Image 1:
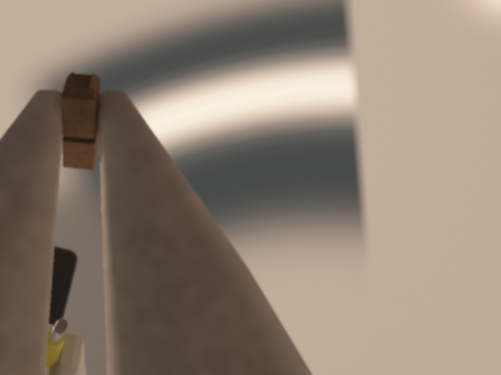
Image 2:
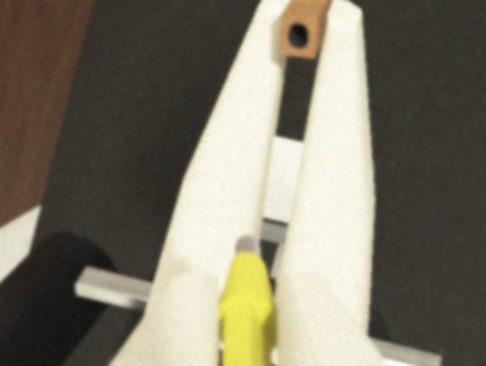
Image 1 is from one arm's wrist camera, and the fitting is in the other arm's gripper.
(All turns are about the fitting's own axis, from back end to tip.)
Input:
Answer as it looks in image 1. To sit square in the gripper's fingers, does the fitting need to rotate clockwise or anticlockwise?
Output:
Anticlockwise
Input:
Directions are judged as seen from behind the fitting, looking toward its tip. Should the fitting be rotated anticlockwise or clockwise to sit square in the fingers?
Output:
Clockwise
